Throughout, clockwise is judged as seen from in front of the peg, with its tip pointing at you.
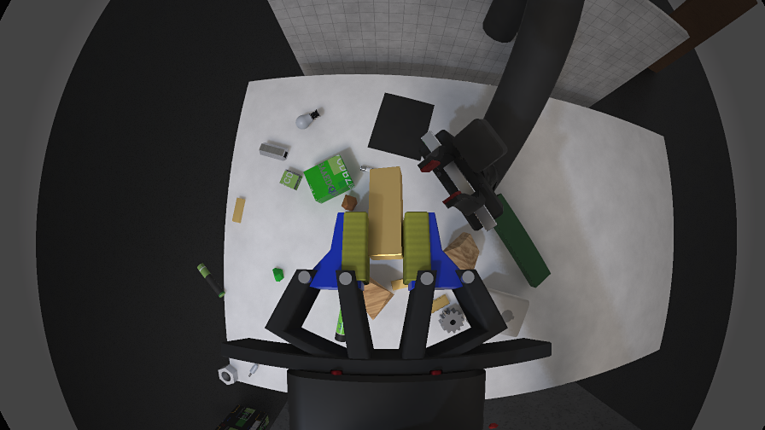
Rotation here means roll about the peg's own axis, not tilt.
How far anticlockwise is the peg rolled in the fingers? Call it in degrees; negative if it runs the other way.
-10
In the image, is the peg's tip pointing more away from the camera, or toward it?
away
